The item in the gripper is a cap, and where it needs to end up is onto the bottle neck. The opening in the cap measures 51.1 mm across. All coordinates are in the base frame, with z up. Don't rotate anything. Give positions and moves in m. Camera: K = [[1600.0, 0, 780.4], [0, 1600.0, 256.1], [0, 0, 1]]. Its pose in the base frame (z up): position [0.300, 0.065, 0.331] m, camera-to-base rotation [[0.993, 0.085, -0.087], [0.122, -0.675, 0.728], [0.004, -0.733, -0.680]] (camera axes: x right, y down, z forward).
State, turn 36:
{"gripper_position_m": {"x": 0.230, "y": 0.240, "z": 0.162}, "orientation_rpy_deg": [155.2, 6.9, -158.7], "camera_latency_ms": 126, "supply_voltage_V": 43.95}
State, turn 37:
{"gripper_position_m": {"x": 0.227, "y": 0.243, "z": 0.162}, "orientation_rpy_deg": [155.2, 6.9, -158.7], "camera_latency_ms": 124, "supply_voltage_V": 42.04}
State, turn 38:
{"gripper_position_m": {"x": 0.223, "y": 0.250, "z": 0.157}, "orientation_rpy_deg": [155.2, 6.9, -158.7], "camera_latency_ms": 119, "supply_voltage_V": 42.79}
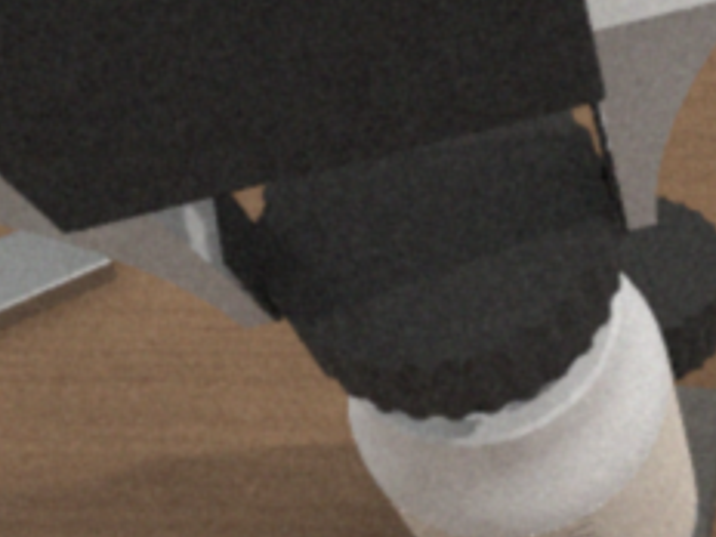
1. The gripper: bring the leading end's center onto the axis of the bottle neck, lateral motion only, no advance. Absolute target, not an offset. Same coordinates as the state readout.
{"x": 0.223, "y": 0.250, "z": 0.157}

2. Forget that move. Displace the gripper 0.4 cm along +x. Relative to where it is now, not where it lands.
{"x": 0.004, "y": 0.000, "z": 0.000}

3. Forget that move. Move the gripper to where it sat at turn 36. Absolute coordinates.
{"x": 0.230, "y": 0.240, "z": 0.162}
